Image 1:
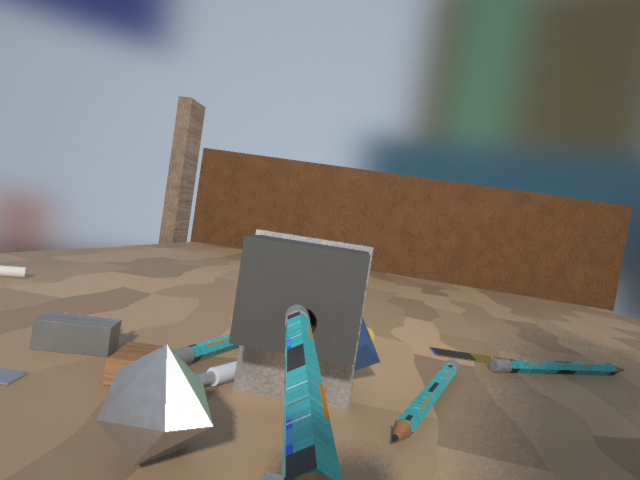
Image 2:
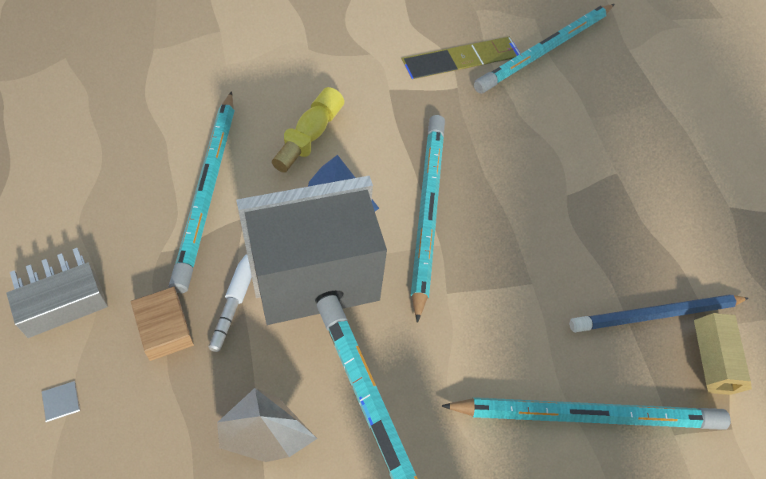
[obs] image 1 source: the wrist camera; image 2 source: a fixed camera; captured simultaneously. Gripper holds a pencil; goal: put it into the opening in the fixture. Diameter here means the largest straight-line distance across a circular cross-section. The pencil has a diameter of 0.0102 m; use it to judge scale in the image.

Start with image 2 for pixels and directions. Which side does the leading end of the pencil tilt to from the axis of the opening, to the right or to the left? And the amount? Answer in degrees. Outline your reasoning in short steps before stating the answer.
Leading end at (326, 299)
50 mm back along its center line: (368, 396)
If it were straight, that would be at (352, 402)
The difference has a component of 16.9 px to the right
At about 2.36 px/mm, that's 16.9 / 2.36 = 7.2 mm
Its back end leans asin(7.2 / 50) = 8° that way, so its leading end points to the left
=> Left, 8°
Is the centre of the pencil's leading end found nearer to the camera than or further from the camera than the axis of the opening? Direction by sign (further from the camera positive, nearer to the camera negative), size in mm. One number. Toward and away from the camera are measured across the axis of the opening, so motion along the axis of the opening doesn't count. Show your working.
Image 2: leading end at (326, 299), opening at (329, 298)
Image 1: leading end at (297, 315), opening at (301, 323)
Let g be the gap along the axis, d the offset away from image 2's camera, and s the offset to the right in image 2
s ≈ -1.9 mm
In image 2 it looks 0.4 mm out along the axis: 0.9 g + 0.44 d = 0.4
In image 1 it looks -1.8 mm out along the axis: 0.24 g + 0.87 d - 0.43 s = -1.8
Solving: g = 2.2 mm, d = -3.6 mm
=> -3.6
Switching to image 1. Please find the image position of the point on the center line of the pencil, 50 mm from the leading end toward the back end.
(299, 348)
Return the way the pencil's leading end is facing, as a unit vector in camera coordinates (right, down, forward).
[-0.07, -0.04, 1.00]
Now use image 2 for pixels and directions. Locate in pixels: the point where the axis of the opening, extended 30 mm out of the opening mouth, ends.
(345, 356)
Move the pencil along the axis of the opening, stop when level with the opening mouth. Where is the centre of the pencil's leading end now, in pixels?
(325, 295)
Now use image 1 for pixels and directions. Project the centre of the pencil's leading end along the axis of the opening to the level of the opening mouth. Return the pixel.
(297, 314)
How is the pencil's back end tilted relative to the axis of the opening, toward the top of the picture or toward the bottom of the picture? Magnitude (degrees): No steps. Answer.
Down, 1°
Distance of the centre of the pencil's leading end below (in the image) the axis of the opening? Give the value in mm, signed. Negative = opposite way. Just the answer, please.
-3.7
